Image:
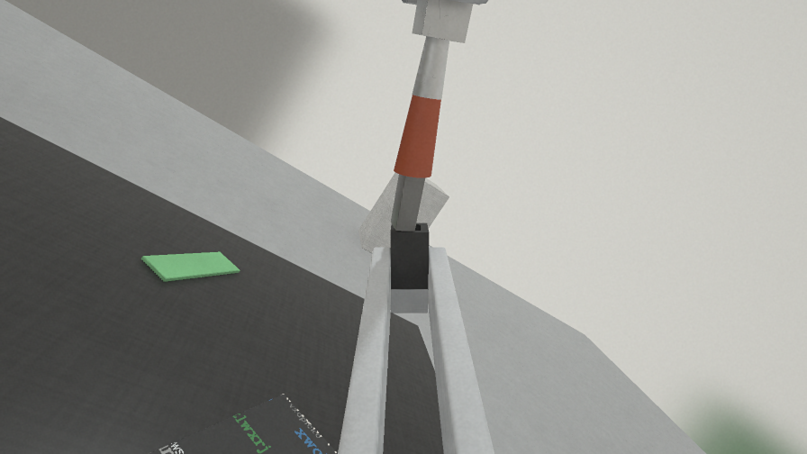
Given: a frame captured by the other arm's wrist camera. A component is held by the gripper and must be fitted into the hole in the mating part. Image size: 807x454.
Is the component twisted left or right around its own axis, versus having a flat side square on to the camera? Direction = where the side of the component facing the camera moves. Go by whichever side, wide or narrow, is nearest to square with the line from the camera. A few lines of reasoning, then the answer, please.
Across its tip, its midline runs from (392, 226) to (411, 227)
Square to the camera, that would run from (392, 224) to (412, 228)
So it's rolled about 21° right
So: right
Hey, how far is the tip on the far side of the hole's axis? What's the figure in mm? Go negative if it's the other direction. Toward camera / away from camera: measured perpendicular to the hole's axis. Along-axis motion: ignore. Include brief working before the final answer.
Tip at (402, 226), hole at (409, 227)
Gap along the axis ≈ 1.0 mm
Pushed straight in, it lands at (402, 229)
Its miss has a component of 2.5 px to the near side
Scale that way ≈ 0.86 px/mm
Offset = 2.5 / 0.86 = 2.9 mm
So: -2.9
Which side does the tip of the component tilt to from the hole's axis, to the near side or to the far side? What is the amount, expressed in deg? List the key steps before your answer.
If it were straight, the component would be seen about 75° from end-on
It's seen about 67° from end-on
Its back end leans 75 - 67 = 8° to the near side, so its tip points to the far side
So: far side, 8 degrees
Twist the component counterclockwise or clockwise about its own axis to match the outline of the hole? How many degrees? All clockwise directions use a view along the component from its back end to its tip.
clockwise, 17 degrees
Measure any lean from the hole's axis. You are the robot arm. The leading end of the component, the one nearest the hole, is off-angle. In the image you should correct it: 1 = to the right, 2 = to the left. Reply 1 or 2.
1
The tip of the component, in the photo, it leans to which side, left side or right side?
left
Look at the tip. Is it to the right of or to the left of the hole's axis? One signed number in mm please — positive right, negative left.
-2.1
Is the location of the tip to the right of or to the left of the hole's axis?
left
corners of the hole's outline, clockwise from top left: (398, 224), (420, 224), (421, 230), (398, 230)
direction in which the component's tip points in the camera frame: [-0.17, 0.90, 0.39]
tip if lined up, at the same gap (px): (409, 224)
